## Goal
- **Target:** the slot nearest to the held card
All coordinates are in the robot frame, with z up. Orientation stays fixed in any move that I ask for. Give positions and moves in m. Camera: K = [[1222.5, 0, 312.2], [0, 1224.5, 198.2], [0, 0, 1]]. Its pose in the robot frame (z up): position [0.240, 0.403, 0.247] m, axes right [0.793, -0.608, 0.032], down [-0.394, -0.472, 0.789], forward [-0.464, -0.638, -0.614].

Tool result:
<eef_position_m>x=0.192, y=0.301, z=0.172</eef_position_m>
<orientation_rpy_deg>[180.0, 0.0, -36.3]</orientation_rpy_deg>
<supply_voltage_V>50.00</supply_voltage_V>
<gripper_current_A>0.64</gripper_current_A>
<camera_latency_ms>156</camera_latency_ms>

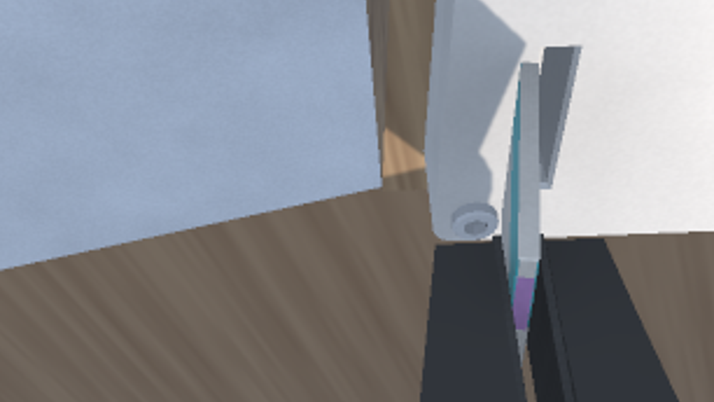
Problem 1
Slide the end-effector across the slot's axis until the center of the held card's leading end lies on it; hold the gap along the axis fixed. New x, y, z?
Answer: x=0.195, y=0.298, z=0.172

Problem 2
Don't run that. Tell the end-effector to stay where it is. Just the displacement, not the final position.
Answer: x=0.000, y=0.000, z=0.000
